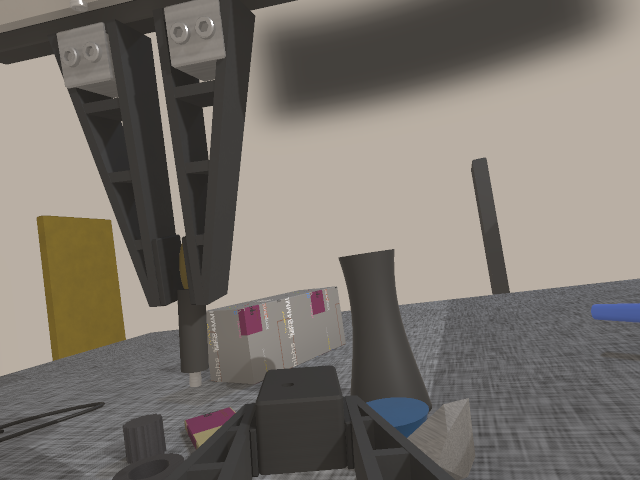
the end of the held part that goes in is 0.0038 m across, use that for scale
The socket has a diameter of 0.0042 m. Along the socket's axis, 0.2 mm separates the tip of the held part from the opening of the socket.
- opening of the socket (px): (287, 384)
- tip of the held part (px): (195, 385)
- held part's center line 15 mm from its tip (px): (193, 340)
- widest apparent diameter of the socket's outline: 13 px
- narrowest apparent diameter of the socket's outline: 4 px
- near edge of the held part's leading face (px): (195, 387)
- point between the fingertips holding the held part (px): (189, 300)
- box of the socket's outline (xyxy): [281, 382, 294, 386]
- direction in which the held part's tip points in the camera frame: [0.06, 1.00, -0.04]
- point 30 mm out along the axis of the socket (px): (282, 292)
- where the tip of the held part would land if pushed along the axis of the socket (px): (195, 385)
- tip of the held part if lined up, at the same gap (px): (287, 384)
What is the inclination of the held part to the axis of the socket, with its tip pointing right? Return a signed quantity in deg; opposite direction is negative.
0
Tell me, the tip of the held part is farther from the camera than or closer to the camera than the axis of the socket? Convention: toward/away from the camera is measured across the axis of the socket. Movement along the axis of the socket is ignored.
farther
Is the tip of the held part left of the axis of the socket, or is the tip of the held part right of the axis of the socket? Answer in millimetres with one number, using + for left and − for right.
29.9
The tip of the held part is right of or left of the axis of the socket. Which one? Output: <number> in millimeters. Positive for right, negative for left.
-29.9
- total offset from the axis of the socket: 32.1 mm
